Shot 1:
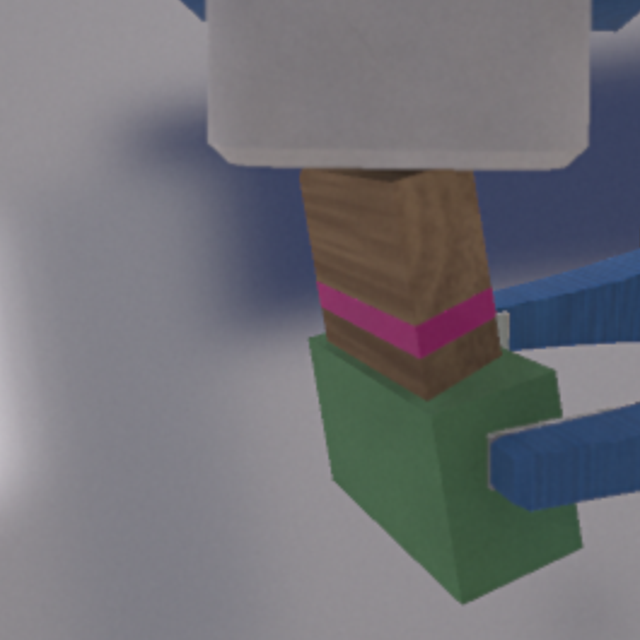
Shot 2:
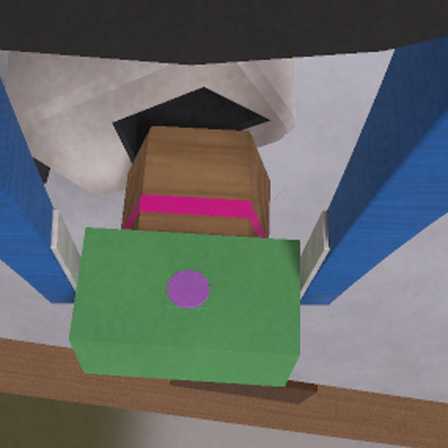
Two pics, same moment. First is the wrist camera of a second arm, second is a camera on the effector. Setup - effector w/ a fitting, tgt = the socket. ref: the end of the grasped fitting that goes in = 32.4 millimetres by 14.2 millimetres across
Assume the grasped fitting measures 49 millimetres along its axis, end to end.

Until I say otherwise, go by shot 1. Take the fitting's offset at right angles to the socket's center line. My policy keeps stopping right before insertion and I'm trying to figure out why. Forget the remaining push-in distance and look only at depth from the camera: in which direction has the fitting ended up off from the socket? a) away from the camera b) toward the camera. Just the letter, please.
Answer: a
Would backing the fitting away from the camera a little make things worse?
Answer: Yes
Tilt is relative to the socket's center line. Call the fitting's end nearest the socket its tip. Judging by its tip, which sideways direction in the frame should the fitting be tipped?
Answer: Right
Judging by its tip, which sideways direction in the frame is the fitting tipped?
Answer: Left
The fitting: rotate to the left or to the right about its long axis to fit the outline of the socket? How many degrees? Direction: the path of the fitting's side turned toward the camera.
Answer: Left, 31°
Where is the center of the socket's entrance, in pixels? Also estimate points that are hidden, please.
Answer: [417, 133]
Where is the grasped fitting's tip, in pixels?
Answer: [387, 164]
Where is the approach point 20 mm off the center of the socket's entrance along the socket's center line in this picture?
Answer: [416, 282]
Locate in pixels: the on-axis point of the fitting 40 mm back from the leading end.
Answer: [433, 446]
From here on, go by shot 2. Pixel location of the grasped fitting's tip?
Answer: [200, 150]
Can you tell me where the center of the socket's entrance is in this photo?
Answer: [177, 126]
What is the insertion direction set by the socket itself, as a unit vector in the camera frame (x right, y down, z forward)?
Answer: [0.01, -0.98, 0.22]
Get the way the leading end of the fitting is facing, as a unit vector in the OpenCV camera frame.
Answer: [0.07, -0.93, 0.36]
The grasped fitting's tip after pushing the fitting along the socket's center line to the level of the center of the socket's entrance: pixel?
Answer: [200, 132]
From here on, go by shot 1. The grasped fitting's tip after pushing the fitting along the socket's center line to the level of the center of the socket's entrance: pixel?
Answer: [387, 131]
